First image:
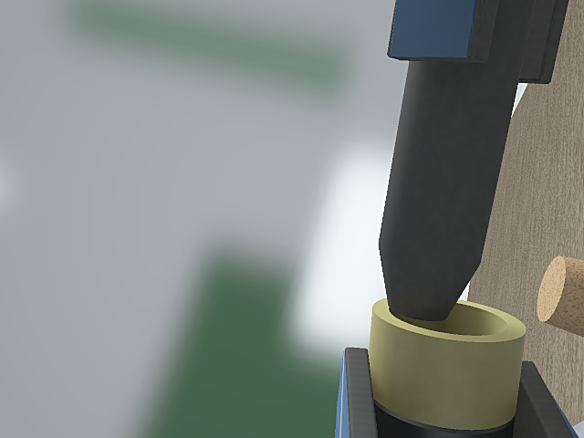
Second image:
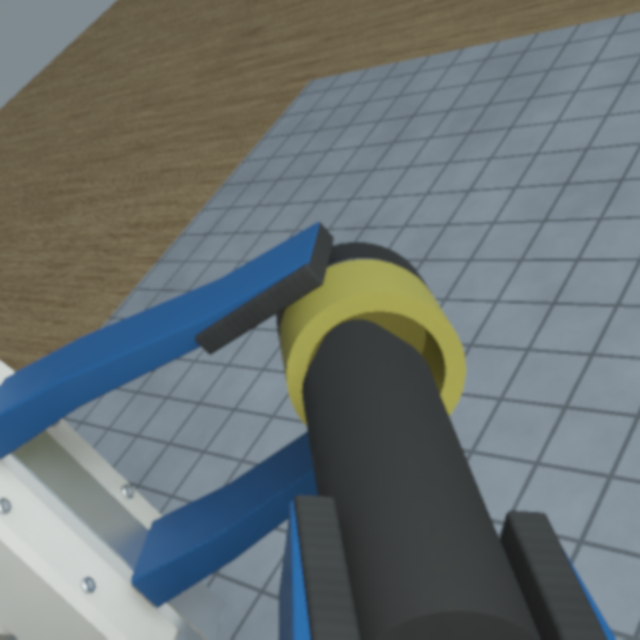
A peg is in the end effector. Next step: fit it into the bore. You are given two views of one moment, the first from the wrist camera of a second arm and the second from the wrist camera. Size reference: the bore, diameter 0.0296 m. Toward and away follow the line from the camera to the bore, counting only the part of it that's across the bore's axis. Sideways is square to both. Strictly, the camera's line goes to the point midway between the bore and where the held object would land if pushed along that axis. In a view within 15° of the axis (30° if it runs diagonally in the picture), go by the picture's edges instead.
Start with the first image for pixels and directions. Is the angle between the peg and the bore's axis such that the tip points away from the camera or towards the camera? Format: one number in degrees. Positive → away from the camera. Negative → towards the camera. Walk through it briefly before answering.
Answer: If it were straight, the peg would be seen about 74° from end-on
It's seen about 72° from end-on
Its back end leans 74 - 72 = 2° towards the camera, so its tip points away from the camera
So: +2
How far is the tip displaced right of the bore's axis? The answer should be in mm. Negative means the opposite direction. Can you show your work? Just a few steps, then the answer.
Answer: Tip at (417, 309), bore at (446, 315)
Gap along the axis ≈ 0.9 mm
Pushed straight in, it lands at (417, 312)
Its miss has a component of 29.7 px left
Scale that way ≈ 4.01 px/mm
Offset = 29.7 / 4.01 = 7.4 mm
So: -7.4
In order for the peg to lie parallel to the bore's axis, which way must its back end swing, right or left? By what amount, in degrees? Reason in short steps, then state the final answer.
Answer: Tip at (417, 309)
50 mm back along its center line: (454, 115)
If it were straight, that would be at (437, 114)
The difference has a component of 17.2 px right
At about 4.23 px/mm, that's 17.2 / 4.23 = 4.1 mm
Its back end leans asin(4.1 / 50) = 5° that way, so its tip points left
So: Left, 5 degrees
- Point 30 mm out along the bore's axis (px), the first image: (459, 200)
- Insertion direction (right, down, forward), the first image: [-0.07, 0.99, 0.13]
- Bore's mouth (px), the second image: (375, 375)
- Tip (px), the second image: (356, 351)
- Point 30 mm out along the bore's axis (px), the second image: (402, 446)
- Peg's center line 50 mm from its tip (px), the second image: (398, 503)
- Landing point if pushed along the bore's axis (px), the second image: (355, 349)
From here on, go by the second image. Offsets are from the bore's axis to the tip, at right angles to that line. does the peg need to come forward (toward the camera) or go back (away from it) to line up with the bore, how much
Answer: back, 7.2 mm
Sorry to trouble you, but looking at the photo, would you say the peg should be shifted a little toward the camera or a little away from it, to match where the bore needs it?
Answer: away
